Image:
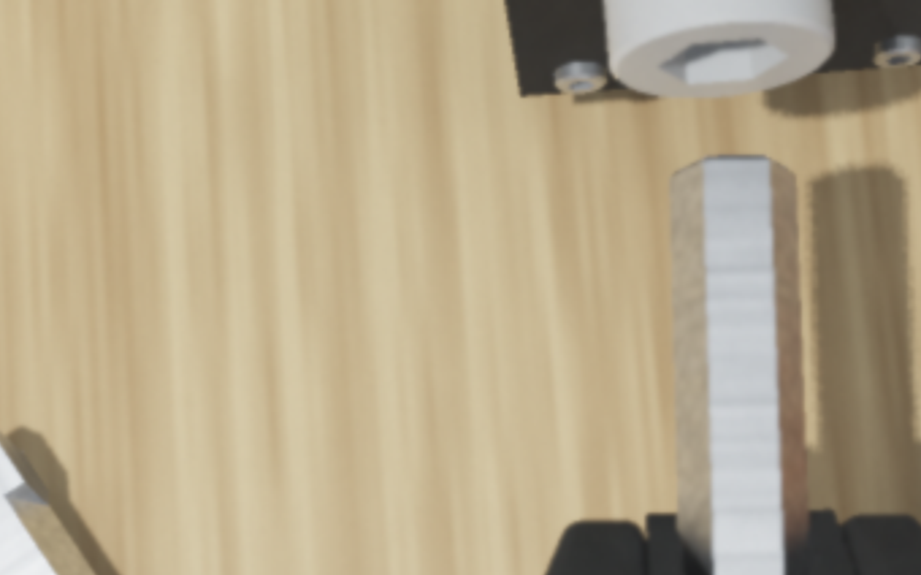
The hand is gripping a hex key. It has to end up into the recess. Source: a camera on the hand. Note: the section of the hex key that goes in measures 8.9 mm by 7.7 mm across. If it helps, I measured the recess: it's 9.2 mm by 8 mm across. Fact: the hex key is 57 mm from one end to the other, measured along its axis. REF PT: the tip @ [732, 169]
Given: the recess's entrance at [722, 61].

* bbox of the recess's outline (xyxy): [660, 39, 785, 83]
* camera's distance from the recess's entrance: 13.1 cm
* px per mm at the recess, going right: 14.4
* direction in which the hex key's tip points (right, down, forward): [-0.02, -0.99, 0.16]
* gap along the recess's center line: 7.3 mm
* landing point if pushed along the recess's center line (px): [723, 69]
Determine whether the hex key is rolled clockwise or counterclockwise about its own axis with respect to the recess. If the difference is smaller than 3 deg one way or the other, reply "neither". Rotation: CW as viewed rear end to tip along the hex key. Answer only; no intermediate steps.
neither
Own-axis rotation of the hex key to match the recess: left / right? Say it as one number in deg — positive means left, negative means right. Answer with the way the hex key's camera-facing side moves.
0
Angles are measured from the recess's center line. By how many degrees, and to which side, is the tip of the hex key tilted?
4° to the right
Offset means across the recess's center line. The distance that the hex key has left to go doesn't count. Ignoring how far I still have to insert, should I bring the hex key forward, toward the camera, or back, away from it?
I should bring it forward.
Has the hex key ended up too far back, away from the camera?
Yes
